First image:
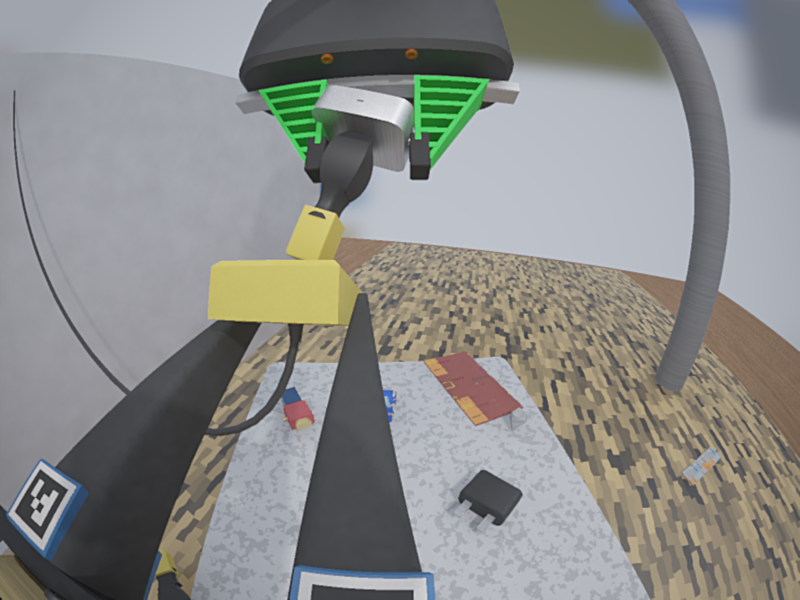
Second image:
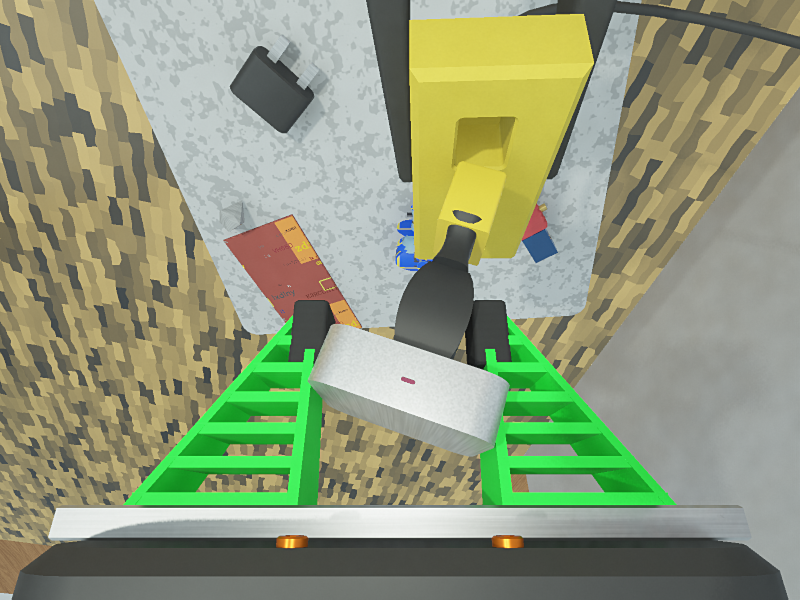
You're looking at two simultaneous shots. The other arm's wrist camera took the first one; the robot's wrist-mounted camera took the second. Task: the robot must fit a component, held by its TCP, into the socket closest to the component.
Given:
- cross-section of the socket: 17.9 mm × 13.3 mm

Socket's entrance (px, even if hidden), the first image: (298, 272)
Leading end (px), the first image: (307, 263)
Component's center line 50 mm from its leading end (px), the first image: (357, 147)
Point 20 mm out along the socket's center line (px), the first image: (302, 215)
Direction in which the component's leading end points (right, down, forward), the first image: [-0.33, 0.94, -0.10]
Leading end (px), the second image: (478, 186)
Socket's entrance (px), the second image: (482, 146)
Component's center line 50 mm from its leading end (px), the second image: (420, 359)
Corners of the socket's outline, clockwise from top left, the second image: (459, 120), (516, 118), (503, 168), (453, 169)
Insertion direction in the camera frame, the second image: [0.01, -0.93, 0.38]
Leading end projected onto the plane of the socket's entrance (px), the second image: (477, 170)
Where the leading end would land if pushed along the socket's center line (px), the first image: (306, 277)

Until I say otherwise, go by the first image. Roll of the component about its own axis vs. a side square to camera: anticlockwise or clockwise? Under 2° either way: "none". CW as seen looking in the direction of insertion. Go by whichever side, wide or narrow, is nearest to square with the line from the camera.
Clockwise

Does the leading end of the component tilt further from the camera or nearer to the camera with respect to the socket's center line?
Further

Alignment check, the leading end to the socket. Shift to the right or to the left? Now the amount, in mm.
Left, 3 mm

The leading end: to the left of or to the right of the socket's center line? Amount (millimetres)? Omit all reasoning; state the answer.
Right, 3 mm

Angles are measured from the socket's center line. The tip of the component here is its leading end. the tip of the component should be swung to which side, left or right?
right

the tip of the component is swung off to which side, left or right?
left

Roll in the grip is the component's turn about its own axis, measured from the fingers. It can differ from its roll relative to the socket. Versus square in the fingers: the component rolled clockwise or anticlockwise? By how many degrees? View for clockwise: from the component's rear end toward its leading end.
0°

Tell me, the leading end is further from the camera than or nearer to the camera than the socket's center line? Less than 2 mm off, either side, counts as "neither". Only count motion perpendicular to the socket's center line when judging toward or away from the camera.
Further

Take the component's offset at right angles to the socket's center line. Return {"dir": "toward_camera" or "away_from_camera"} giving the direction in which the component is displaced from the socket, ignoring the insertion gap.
{"dir": "away_from_camera"}

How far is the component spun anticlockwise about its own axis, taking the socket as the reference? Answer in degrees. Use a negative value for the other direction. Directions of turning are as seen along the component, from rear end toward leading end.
-2

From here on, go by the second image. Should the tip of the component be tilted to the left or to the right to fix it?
The tip should be tilted to the left.

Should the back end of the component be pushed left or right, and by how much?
Right, 18°
